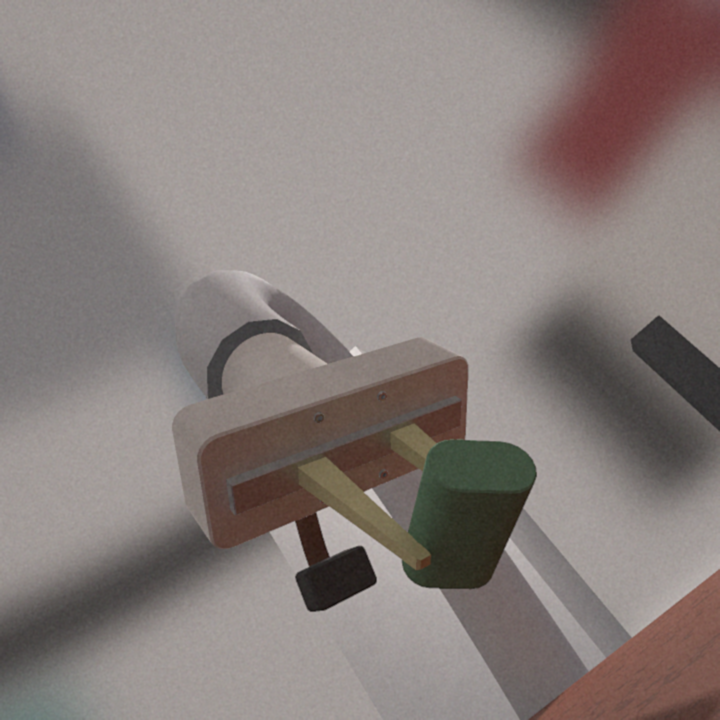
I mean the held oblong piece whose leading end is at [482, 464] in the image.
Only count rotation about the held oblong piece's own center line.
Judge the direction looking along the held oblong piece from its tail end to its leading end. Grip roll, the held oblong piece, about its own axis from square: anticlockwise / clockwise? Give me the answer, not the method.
Anticlockwise

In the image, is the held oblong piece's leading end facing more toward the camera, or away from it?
Toward

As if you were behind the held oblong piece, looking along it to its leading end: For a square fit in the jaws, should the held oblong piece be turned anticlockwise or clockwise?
Clockwise

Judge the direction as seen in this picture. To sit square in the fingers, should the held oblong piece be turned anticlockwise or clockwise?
Anticlockwise
